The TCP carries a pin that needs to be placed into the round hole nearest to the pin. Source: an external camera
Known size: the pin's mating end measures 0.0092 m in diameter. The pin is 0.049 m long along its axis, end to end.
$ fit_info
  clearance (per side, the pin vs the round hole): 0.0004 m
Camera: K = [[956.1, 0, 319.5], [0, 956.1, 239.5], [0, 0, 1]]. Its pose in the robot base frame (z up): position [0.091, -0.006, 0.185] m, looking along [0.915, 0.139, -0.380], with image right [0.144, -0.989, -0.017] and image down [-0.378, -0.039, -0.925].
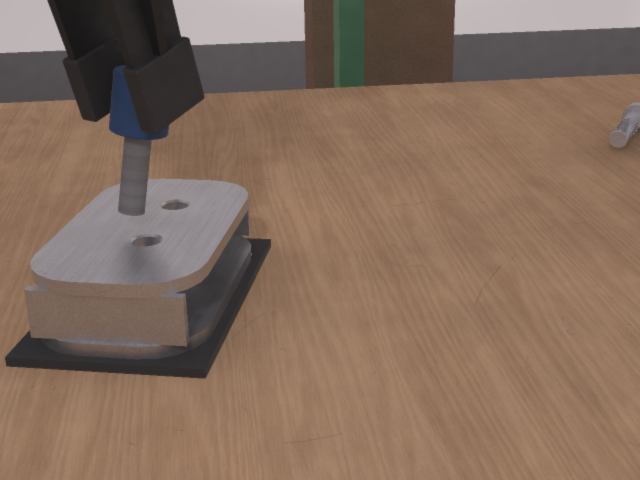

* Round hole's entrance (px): [146, 240]
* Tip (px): [131, 211]
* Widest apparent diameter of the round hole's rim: 29 px
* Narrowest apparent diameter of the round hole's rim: 11 px
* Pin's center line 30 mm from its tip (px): [139, 128]
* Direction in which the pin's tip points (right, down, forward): [-0.15, 0.93, 0.32]
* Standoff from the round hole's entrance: 0.0071 m
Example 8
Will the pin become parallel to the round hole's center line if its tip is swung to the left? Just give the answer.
No
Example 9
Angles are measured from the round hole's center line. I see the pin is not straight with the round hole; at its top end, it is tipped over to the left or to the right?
It is tipped to the right.
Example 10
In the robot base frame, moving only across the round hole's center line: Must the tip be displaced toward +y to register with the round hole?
No
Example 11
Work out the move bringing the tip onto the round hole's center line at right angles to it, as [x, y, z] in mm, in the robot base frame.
[-8.4, -7.5, 0.0]
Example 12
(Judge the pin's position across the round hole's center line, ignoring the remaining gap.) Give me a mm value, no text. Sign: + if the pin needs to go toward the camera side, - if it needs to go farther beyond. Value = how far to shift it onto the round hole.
10.5
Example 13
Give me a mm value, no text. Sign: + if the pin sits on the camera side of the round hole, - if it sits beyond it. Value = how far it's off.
-10.5
